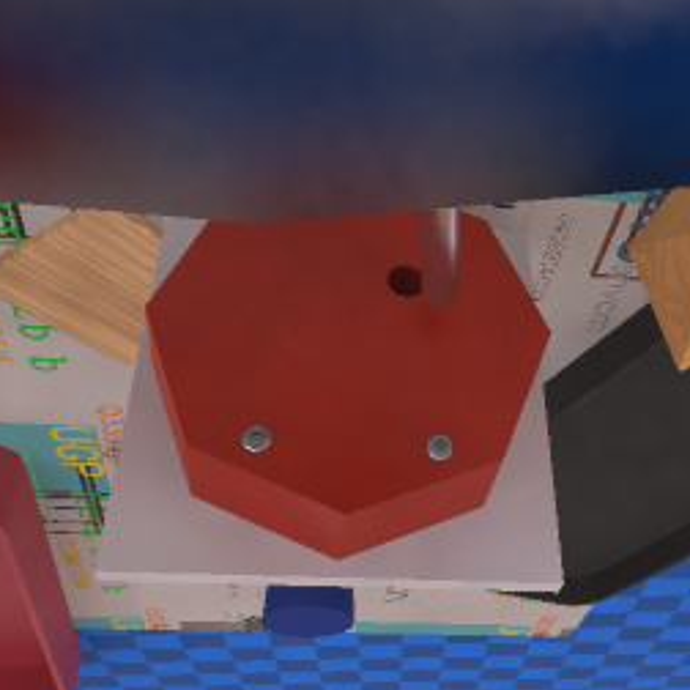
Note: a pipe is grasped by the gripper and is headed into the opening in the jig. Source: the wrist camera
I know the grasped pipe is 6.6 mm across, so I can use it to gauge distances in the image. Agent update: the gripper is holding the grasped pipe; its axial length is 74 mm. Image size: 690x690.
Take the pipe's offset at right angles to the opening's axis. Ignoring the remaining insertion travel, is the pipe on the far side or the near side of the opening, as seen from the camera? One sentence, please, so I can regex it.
It is on the near side.

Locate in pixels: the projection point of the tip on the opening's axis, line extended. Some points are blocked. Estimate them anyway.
(409, 264)

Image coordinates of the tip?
(440, 291)

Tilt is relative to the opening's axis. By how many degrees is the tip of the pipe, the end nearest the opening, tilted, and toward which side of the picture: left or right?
9.2° to the right

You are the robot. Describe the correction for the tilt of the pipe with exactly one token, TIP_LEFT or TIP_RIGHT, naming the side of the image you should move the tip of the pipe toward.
TIP_LEFT

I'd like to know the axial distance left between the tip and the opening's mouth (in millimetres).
5.1 mm

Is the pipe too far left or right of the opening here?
right

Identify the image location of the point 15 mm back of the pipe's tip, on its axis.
(439, 237)

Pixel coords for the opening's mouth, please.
(406, 280)

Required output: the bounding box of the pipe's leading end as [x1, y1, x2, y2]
[422, 277, 458, 306]

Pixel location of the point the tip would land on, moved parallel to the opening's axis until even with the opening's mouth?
(436, 308)

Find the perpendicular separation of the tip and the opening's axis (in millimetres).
7.9 mm
